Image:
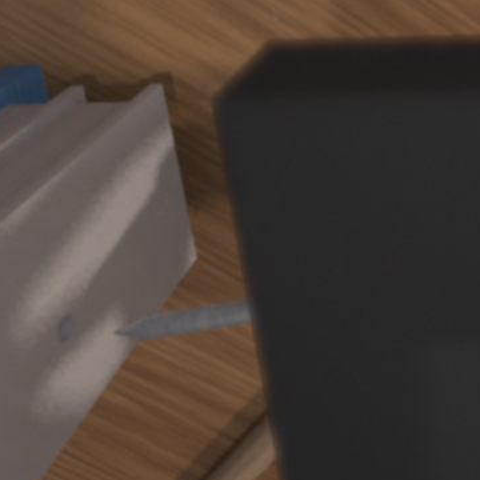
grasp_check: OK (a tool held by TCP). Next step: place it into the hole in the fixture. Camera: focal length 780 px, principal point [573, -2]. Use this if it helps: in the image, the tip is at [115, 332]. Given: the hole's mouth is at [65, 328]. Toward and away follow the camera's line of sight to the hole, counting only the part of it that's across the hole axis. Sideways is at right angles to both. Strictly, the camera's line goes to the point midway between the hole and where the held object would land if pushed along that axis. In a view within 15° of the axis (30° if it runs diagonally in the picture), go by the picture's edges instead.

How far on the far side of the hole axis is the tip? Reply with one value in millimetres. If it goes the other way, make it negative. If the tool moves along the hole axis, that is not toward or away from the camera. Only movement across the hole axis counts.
-3
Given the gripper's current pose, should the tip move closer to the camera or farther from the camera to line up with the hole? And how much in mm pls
Farther, 3 mm
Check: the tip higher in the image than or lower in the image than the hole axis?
Lower
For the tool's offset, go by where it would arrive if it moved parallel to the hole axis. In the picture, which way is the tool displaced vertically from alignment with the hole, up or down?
Down
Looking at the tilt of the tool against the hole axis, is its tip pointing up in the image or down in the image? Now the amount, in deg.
Down, 7 deg
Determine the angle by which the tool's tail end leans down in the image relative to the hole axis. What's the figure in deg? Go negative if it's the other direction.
-7
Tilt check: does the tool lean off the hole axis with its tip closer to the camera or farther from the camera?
Farther
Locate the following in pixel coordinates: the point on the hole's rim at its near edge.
[58, 328]
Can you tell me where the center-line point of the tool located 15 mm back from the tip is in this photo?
[212, 316]
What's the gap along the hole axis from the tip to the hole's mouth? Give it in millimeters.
9 mm
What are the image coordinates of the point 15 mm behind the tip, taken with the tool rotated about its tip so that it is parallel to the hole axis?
[217, 330]
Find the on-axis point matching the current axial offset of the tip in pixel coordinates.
[125, 326]
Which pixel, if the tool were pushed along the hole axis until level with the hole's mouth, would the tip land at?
[54, 334]
